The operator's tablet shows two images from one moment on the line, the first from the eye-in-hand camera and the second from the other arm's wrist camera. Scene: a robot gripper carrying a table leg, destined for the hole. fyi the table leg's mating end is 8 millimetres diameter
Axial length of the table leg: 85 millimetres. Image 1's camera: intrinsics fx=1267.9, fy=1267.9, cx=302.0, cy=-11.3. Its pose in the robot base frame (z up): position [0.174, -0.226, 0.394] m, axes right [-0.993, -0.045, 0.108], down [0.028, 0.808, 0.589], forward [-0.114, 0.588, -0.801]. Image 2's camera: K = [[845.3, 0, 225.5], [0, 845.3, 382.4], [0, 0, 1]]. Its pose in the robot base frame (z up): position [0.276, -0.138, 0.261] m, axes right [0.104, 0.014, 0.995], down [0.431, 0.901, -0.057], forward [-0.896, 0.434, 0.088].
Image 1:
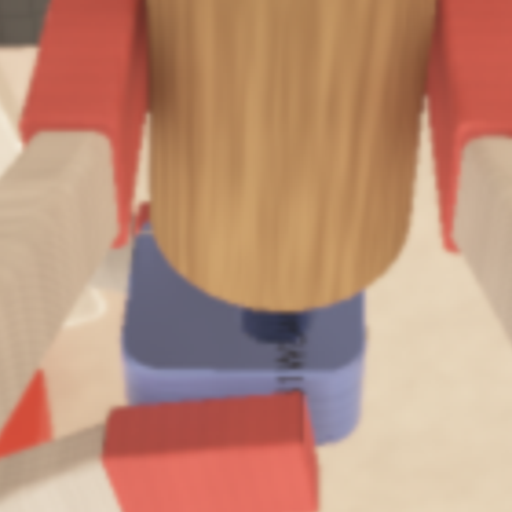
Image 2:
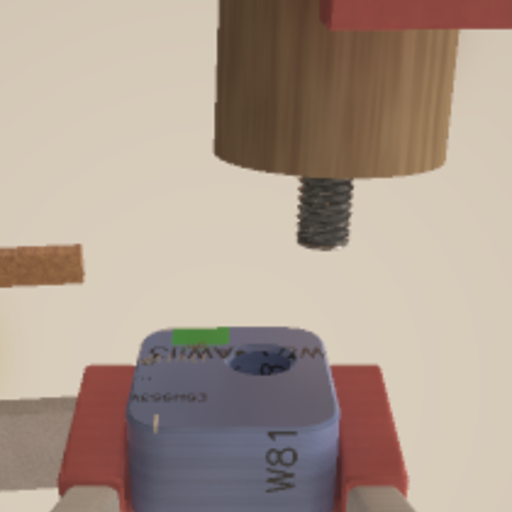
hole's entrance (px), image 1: (275, 312)
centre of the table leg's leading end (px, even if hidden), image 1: (277, 272)
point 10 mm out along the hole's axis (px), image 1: (276, 264)
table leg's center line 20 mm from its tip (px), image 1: (282, 161)
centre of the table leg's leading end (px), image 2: (322, 243)
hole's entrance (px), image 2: (260, 358)
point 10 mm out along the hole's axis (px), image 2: (261, 297)
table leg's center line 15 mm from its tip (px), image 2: (329, 136)
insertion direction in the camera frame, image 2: [0.01, 0.89, 0.46]
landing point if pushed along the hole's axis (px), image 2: (316, 357)
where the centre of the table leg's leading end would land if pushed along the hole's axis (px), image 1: (276, 363)
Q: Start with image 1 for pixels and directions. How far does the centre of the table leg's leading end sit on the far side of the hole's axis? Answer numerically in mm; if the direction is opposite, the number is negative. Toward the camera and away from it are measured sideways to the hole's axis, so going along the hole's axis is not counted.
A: -8.7
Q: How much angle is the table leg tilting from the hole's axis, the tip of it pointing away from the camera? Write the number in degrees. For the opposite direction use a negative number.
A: 1
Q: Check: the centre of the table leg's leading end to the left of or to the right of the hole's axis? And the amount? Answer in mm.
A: right, 0.2 mm
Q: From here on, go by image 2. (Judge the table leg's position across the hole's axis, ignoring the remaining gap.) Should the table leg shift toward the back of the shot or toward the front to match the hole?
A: Toward the front
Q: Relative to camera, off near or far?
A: Far
